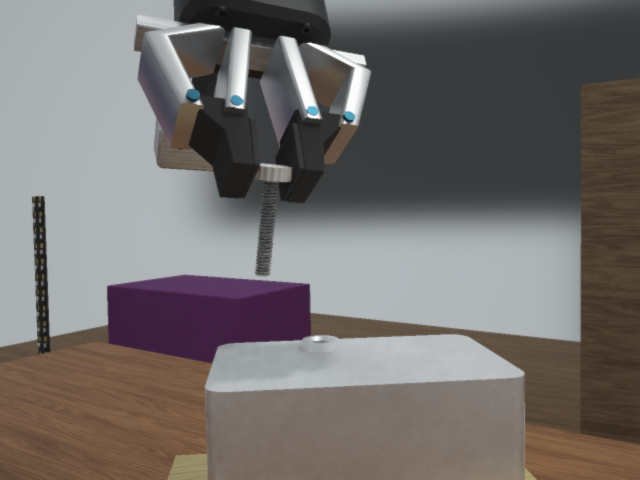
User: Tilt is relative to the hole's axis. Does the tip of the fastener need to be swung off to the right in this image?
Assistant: Yes.
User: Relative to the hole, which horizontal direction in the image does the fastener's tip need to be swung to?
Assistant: Right
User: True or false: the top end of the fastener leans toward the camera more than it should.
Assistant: True
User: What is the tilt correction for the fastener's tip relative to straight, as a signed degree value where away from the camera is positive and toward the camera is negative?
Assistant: -8°
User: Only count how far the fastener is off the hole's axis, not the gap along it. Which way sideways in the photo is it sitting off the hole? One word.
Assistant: left
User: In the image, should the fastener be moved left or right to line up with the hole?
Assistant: Right
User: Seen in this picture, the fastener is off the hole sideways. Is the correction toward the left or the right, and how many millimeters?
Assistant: Toward the right, 21.0 mm
